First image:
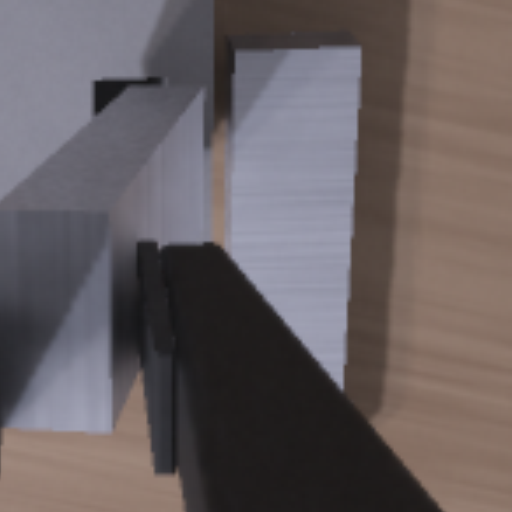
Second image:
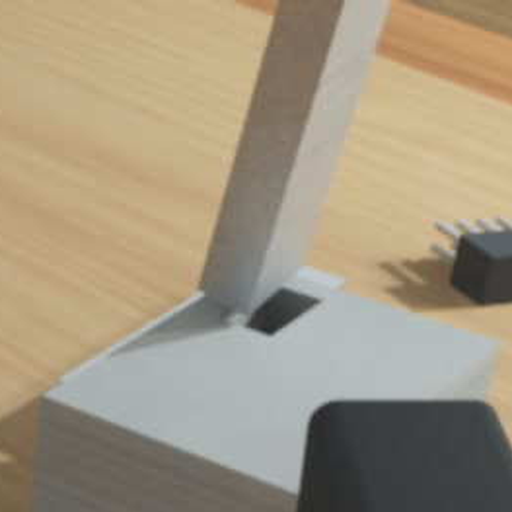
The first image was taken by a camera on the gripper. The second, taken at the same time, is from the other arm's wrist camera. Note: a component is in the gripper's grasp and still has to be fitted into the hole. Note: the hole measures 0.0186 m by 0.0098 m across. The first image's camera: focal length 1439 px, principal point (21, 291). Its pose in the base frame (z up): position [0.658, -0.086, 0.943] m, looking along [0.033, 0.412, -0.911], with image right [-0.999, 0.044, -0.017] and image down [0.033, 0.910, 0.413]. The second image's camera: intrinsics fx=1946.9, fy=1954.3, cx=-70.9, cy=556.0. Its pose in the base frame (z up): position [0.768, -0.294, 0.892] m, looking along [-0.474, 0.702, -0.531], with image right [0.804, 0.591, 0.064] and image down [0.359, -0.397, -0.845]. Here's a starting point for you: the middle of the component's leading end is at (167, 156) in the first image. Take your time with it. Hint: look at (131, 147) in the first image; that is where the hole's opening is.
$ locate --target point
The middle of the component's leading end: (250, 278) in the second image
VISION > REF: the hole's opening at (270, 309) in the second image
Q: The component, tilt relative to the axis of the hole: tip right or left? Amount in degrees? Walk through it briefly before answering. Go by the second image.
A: Tip at (250, 278)
30 mm back along its center line: (299, 120)
If it were straight, that would be at (280, 97)
The difference has a component of 22.3 px right
At about 6.66 px/mm, that's 22.3 / 6.66 = 3.3 mm
Its rear end leans asin(3.3 / 30) = 6° that way, so its tip points left
So: Left, 6 degrees
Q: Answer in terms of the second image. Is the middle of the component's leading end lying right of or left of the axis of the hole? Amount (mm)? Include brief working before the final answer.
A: Tip at (250, 278), hole at (270, 309)
Gap along the axis ≈ 4.0 mm
Pushed straight in, it lands at (247, 300)
Its miss has a component of 25.0 px left
Scale that way ≈ 6.24 px/mm
Offset = 25.0 / 6.24 = 4.0 mm
So: Left, 4.0 mm
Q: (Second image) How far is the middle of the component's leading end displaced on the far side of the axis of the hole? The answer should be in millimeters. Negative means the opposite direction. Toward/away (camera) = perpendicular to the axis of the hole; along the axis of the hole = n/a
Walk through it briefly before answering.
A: The second image: tip at (250, 278), hole at (270, 309)
The first image: tip at (167, 156), hole at (131, 147)
Let g be the gap along the axis, d the offset away from the second image's camera, and s the offset to the right in the second image
s ≈ -4.0 mm
In the second image it looks 4.4 mm out along the axis: 0.91 g + 0.4 d = 4.4
In the first image it looks 2.0 mm out along the axis: 0.32 g + 0.91 d + 0.26 s = 2.0
Solving: g = 4.0 mm, d = 1.9 mm
So: 1.9
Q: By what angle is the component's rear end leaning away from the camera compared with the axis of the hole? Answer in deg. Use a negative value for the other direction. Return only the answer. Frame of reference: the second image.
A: -13
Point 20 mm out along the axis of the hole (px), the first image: (140, 201)
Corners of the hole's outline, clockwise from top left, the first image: (92, 80), (168, 77), (168, 211), (95, 214)
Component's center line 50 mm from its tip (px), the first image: (104, 246)
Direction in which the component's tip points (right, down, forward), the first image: [0.22, -0.26, 0.94]
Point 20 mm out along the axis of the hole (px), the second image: (291, 191)
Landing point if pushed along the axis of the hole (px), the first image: (164, 146)
